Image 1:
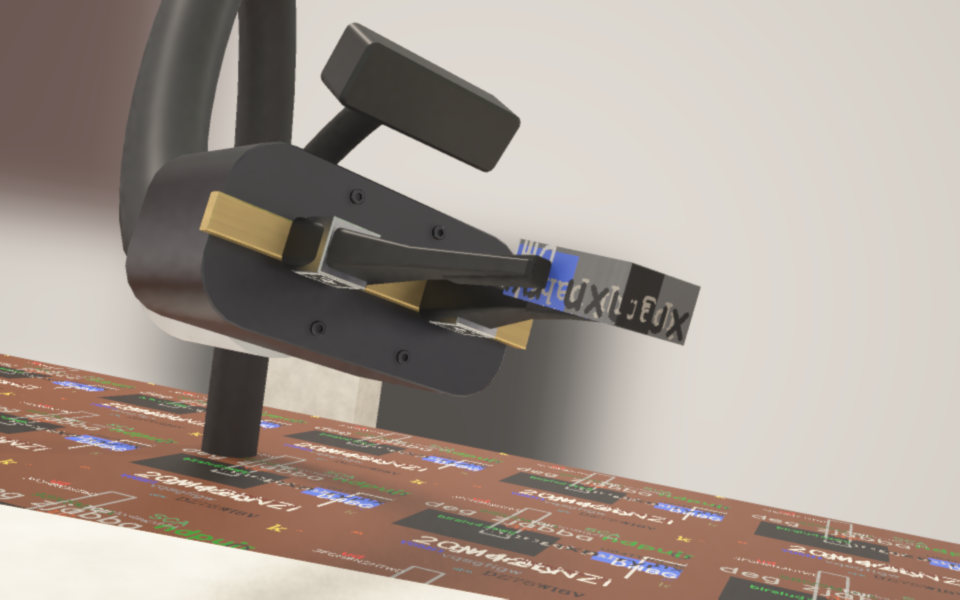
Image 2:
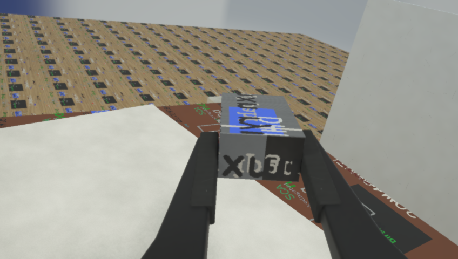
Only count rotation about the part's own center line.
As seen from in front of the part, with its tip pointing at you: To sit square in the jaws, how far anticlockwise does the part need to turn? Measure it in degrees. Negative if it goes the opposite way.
-5

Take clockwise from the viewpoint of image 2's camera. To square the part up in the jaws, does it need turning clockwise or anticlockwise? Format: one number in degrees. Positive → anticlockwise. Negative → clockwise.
5
